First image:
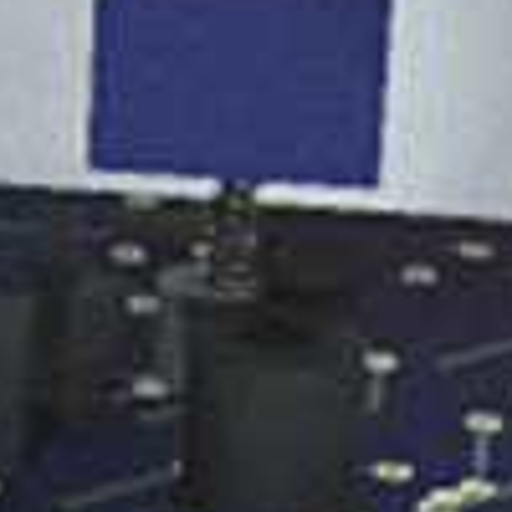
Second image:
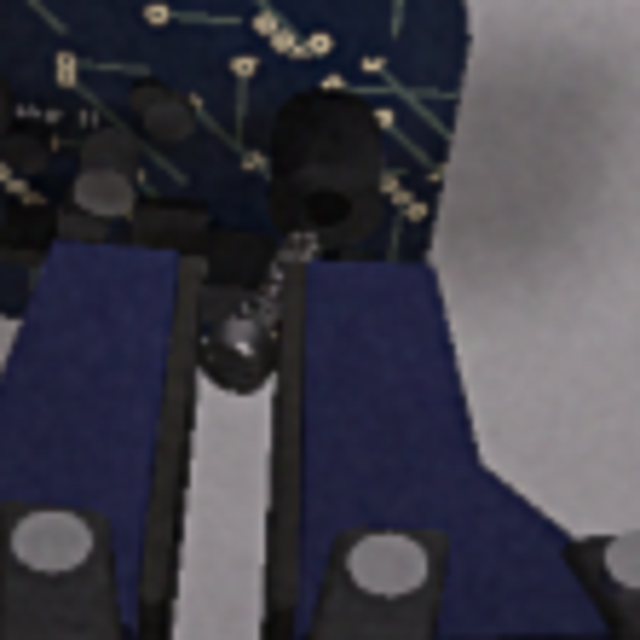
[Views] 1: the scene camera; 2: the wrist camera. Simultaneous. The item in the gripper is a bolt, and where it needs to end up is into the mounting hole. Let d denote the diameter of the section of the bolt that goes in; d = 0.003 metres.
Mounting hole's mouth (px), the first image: (276, 335)
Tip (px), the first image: (223, 294)
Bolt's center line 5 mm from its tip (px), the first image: (235, 199)
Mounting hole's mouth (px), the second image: (326, 208)
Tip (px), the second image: (304, 244)
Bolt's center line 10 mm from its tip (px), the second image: (261, 318)
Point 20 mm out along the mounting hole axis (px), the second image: (324, 389)
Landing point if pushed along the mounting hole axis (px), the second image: (304, 232)
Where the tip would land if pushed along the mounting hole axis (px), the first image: (222, 321)
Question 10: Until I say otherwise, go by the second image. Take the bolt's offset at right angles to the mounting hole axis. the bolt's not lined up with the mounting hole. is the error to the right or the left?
to the left
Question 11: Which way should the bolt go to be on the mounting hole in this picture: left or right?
right
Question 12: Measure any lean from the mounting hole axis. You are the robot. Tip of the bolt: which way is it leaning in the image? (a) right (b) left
a
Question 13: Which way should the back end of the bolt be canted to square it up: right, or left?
It should be canted right.
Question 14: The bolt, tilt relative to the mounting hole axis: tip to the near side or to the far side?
Far side
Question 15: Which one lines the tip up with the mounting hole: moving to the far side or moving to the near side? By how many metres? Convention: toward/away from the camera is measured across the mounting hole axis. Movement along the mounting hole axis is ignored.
0.0028 m to the near side
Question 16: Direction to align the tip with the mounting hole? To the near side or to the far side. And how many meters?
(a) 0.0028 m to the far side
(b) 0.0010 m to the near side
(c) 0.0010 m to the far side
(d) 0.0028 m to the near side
d
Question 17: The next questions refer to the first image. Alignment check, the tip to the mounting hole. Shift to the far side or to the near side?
Near side
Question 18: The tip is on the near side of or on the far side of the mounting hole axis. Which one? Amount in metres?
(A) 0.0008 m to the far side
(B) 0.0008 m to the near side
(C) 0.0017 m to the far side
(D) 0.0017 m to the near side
C
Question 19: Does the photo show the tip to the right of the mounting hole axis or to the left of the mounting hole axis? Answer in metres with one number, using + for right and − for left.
-0.0029
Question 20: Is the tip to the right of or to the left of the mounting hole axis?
Left
